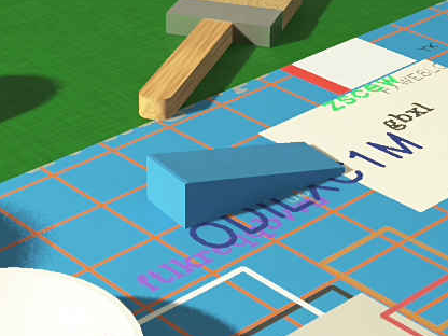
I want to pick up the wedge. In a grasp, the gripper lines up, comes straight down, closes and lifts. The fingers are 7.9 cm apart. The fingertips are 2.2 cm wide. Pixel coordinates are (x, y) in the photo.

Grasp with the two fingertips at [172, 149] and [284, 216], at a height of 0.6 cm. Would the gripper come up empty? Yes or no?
No
